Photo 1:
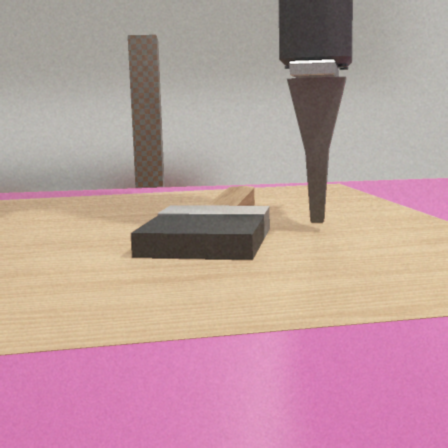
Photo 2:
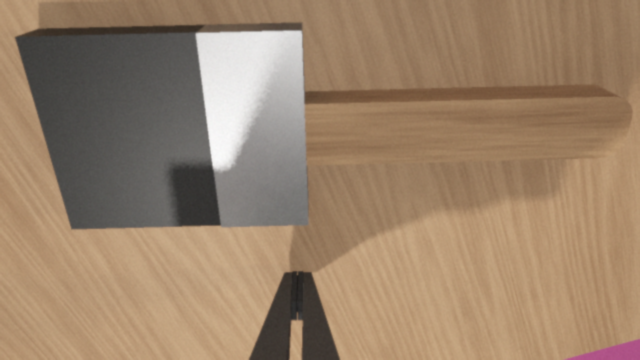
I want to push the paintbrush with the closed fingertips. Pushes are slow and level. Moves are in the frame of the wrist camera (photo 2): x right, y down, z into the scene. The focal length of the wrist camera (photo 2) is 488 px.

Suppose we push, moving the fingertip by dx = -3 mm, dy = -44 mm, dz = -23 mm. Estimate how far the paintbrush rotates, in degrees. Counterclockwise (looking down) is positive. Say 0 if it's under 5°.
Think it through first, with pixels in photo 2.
The push goes from [298, 278] to [282, 141].
In photo 2, it goes mostly up.
The center of mass is at [276, 129].
The push's line passes through the center of mass.
Pushing up, through the center of mass, slides it with almost no turn.
Answer: 0

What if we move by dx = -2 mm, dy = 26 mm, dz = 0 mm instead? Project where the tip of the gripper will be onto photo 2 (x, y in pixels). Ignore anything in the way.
[293, 355]

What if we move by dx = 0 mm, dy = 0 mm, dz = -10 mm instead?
[296, 285]

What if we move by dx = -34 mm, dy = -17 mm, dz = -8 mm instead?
[192, 231]

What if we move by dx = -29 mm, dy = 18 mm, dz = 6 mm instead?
[215, 325]

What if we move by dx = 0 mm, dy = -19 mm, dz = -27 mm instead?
[293, 232]
